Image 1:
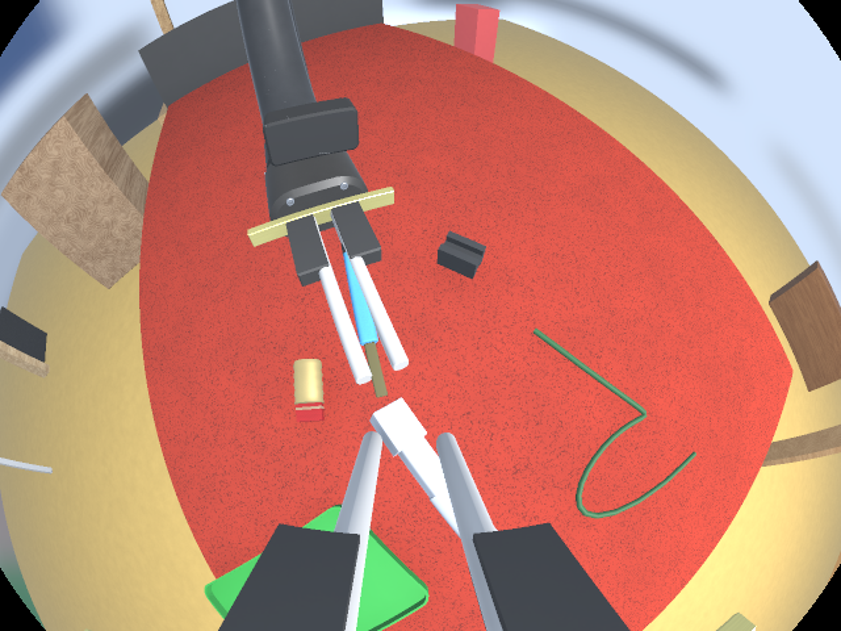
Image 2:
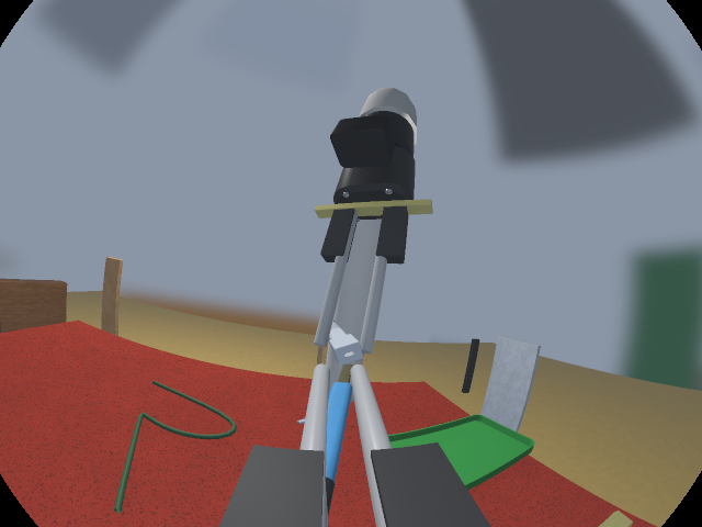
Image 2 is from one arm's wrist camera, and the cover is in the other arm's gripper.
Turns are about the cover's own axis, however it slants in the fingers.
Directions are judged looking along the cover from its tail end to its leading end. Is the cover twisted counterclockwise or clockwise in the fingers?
clockwise
